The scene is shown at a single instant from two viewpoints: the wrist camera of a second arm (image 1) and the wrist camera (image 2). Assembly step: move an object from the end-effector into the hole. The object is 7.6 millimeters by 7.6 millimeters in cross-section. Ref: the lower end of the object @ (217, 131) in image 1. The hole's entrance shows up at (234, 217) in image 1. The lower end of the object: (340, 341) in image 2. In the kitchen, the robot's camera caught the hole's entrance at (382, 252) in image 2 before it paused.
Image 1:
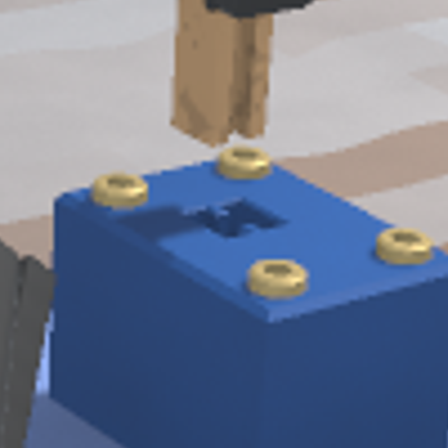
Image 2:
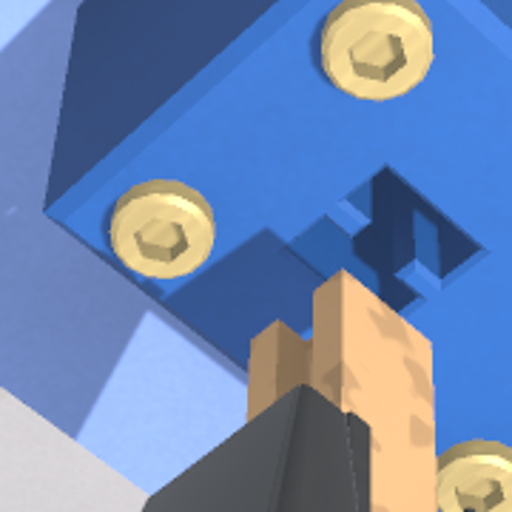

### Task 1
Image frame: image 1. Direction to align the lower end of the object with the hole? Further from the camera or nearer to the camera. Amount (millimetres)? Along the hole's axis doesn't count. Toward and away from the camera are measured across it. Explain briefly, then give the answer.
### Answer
Image 1: leading end at (217, 131), hole at (234, 217)
Image 2: leading end at (340, 341), hole at (382, 252)
Let g be the gap along the axis, d the offset away from image 1's camera, and s the offset to the right in image 1
s ≈ -2.6 mm
In image 1 it looks 9.5 mm out along the axis: 0.93 g + 0.37 d = 9.5
In image 2 it looks 5.2 mm out along the axis: 0.58 g - 0.81 d - 0.05 s = 5.2
Solving: g = 9.9 mm, d = 0.8 mm
Answer: 0.8 mm nearer

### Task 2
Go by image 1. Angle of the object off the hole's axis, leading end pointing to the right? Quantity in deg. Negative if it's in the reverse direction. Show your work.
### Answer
Leading end at (217, 131)
10 mm back along its center line: (223, 44)
If it were straight, that would be at (223, 44)
The difference has a component of 0.0 px to the right
At about 8.93 px/mm, that's 0.0 / 8.93 = 0.0 mm
Its tail end leans asin(0.0 / 10) = 0° that way
Answer: 0

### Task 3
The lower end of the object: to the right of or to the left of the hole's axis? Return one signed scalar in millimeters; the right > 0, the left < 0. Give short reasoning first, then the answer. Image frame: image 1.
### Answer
Leading end at (217, 131), hole at (234, 217)
Gap along the axis ≈ 9.9 mm
Pushed straight in, it lands at (212, 213)
Its miss has a component of 22.0 px to the left
Scale that way ≈ 8.62 px/mm
Offset = 22.0 / 8.62 = 2.6 mm
Answer: -2.6
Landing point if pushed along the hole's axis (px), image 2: (341, 245)

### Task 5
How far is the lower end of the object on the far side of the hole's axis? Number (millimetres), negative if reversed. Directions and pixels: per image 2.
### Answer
-0.7

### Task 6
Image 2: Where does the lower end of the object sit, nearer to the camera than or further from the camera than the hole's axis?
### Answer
Nearer
